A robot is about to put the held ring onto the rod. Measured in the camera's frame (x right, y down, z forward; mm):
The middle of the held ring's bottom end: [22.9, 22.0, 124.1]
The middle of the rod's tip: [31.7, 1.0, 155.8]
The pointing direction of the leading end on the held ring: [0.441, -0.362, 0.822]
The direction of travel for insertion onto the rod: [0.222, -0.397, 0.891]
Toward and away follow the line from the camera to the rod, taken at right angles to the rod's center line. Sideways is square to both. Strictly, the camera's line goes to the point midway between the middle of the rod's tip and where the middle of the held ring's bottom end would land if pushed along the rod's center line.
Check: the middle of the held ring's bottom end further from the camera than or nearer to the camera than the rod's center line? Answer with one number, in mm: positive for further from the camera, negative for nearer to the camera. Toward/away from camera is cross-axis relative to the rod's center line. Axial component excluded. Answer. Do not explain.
6
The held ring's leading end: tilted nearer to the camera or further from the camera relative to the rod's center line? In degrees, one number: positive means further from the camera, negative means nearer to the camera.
0.1
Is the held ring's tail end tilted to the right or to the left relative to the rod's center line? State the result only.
left
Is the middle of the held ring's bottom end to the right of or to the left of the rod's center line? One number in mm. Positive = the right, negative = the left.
0
